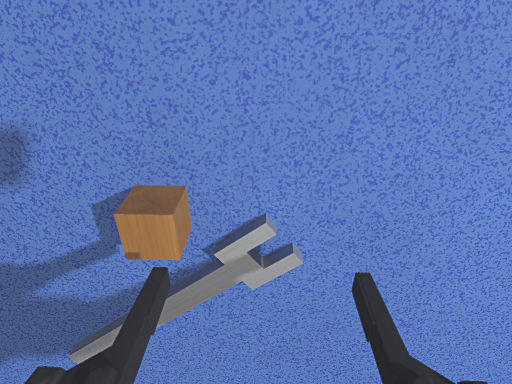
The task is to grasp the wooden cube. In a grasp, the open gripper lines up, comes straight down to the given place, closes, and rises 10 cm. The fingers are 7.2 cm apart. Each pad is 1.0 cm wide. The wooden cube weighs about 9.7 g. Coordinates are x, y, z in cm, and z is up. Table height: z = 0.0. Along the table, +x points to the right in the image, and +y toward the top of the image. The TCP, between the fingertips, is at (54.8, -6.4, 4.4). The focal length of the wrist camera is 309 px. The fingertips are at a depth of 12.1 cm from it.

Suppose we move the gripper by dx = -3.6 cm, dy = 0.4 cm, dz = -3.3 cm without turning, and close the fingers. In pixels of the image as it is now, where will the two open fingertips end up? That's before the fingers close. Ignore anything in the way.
(113, 218) and (261, 221)

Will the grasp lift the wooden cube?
Yes

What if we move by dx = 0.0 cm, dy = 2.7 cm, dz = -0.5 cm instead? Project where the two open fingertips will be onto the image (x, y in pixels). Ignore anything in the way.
(163, 211) and (361, 216)

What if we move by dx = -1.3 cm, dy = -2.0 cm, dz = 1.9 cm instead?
(129, 352) and (322, 359)

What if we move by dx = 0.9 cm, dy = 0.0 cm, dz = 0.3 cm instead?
(191, 282) and (379, 287)

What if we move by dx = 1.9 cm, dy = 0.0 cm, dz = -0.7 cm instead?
(218, 264) and (394, 269)

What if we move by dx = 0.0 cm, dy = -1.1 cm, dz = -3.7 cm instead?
(191, 238) and (332, 242)

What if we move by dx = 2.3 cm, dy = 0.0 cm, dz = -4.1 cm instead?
(236, 217) and (379, 221)
